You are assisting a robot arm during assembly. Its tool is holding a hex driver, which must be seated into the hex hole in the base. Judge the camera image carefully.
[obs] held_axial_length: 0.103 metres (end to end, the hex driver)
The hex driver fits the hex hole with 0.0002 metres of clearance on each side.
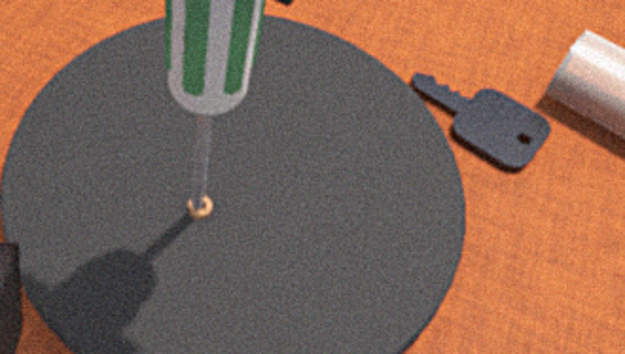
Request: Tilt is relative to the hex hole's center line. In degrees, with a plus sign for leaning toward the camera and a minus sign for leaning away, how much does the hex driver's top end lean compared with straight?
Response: +8°

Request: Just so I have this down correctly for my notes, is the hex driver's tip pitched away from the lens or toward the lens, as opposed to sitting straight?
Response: Away

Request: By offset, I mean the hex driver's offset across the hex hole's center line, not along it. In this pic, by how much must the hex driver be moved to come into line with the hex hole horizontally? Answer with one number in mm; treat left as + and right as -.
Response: -0.8 mm

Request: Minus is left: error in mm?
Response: -0.8 mm

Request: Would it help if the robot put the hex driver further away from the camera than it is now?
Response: Yes

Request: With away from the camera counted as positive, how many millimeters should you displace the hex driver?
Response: 1.2 mm
